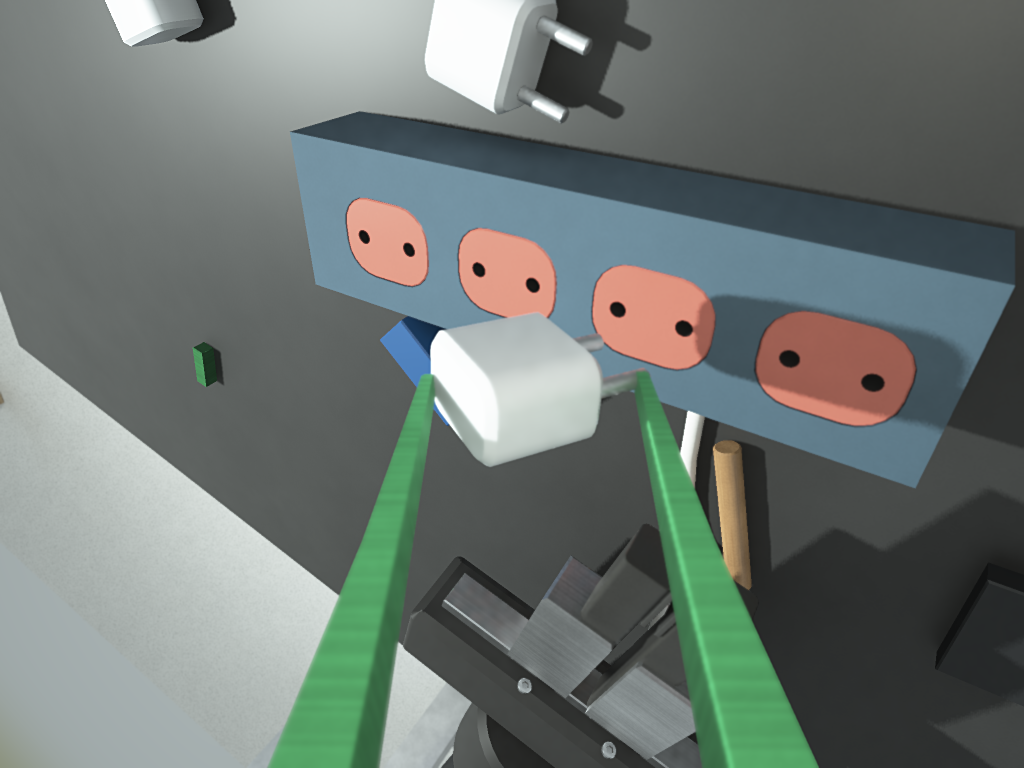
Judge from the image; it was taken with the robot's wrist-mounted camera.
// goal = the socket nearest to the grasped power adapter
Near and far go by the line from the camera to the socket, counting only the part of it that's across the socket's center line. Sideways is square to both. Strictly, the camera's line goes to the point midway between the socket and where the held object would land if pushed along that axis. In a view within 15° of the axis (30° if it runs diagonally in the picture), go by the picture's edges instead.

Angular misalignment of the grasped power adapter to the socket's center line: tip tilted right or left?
Right

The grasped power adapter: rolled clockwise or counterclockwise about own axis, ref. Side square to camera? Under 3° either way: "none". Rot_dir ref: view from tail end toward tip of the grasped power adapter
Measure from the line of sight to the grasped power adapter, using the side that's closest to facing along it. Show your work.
Across its tip, its midline runs from (621, 365) to (623, 350)
Square to the camera, that would run from (624, 366) to (620, 349)
So it's rolled about 35° clockwise
Answer: Clockwise

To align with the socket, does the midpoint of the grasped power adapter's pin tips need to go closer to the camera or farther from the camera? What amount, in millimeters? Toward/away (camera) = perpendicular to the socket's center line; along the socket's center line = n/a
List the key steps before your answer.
Tip at (622, 358), socket at (650, 318)
Gap along the axis ≈ 23.7 mm
Pushed straight in, it lands at (658, 317)
Its miss has a component of 6.4 px closer to the camera
Scale that way ≈ 3.18 px/mm
Offset = 6.4 / 3.18 = 2.0 mm
Answer: Farther, 2.0 mm

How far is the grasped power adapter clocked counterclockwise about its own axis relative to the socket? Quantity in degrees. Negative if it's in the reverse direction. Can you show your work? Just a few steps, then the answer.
Across its tip, its midline runs from (621, 365) to (623, 350)
Matched to the socket, that would run from (620, 365) to (623, 350)
So it's rolled about 2° counterclockwise
Answer: 2

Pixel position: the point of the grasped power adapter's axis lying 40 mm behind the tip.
(472, 394)

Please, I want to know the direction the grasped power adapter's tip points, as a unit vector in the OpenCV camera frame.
[0.89, -0.21, 0.41]

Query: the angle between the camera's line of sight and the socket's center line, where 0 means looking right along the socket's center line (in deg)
33°

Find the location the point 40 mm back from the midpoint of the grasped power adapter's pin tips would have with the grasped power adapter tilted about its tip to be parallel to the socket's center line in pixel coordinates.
(541, 449)

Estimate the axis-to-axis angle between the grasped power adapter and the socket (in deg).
31°
